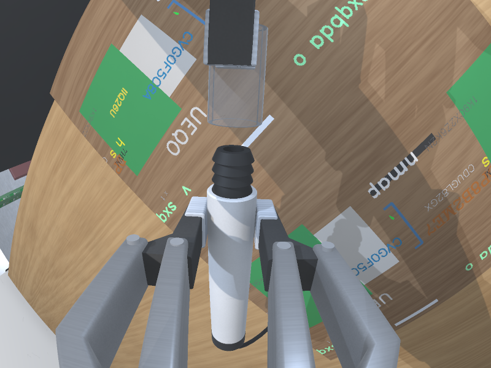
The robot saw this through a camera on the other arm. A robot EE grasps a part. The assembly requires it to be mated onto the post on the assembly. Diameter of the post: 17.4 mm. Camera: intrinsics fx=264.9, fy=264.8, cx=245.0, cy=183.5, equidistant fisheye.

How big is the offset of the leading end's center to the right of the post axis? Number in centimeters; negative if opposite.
0.00
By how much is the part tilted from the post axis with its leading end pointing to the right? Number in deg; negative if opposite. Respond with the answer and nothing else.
0.0
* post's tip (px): (233, 149)
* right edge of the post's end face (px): (250, 149)
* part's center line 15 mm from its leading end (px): (236, 84)
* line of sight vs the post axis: 74.5°
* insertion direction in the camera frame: [-0.05, 0.92, 0.39]
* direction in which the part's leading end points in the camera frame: [-0.05, 0.92, 0.39]
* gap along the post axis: 1.09 cm
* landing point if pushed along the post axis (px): (233, 149)
